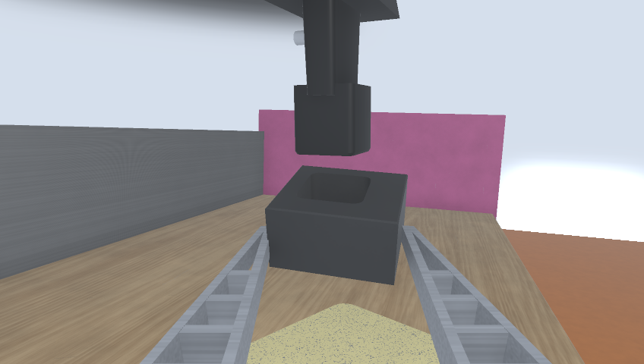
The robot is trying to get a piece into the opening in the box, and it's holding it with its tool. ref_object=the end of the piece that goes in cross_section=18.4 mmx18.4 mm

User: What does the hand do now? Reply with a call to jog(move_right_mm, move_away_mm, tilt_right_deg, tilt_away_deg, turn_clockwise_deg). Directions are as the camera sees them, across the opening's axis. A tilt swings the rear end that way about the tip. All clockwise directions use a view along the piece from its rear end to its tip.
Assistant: jog(0.3, -0.4, 0, -14, -8)
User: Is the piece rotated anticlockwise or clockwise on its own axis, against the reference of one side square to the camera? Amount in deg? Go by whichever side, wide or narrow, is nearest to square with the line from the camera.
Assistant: Clockwise, 22°
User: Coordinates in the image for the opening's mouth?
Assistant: (335, 186)
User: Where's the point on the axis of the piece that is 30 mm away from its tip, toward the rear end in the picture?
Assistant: (333, 49)
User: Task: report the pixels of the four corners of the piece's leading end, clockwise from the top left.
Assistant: (294, 154), (319, 149), (370, 150), (351, 156)
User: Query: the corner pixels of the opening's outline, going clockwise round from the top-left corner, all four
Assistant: (312, 172), (372, 177), (361, 204), (293, 197)
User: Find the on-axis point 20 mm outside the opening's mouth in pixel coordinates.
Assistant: (335, 124)
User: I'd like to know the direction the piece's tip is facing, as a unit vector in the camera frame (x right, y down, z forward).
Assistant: [0.01, 0.98, 0.17]
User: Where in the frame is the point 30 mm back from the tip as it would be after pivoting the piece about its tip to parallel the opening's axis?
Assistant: (333, 48)
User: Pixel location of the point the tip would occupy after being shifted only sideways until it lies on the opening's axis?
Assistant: (335, 152)
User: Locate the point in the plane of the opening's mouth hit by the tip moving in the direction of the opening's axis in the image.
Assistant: (333, 186)
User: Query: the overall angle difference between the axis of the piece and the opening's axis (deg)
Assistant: 14°
